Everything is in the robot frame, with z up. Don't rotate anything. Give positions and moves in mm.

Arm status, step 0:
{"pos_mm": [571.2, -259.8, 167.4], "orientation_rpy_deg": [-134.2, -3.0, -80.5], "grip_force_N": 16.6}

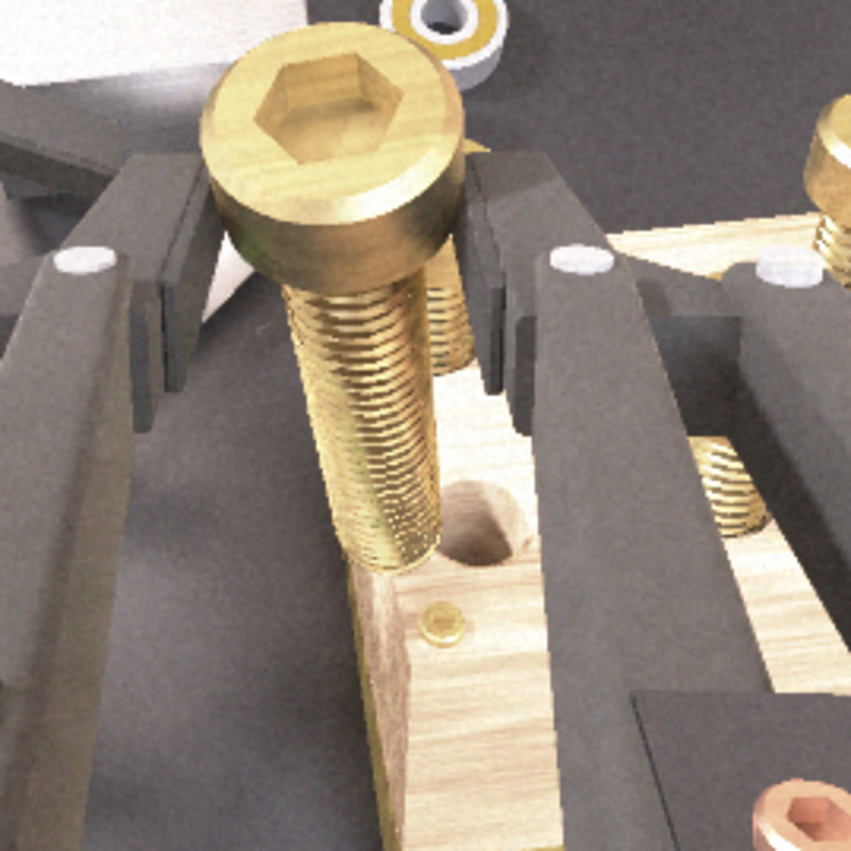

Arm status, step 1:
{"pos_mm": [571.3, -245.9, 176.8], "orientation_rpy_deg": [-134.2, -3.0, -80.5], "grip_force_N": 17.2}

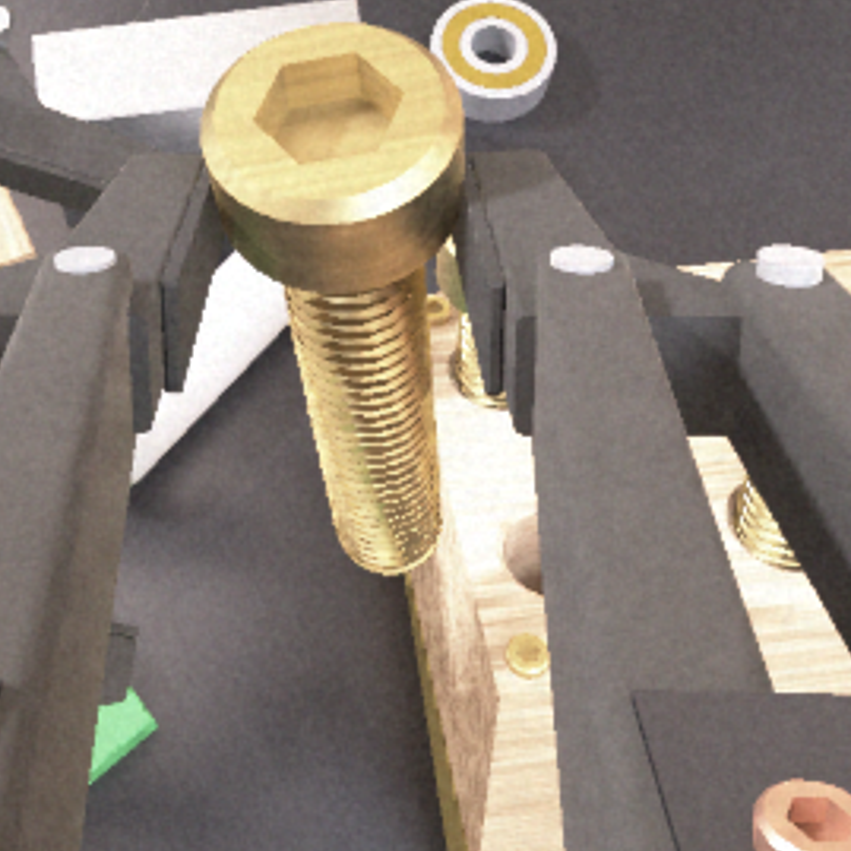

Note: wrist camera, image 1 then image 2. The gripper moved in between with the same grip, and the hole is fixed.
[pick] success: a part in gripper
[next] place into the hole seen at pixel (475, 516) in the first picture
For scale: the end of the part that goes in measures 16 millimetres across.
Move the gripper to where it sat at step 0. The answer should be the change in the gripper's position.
[-0.1, -13.9, -9.4]
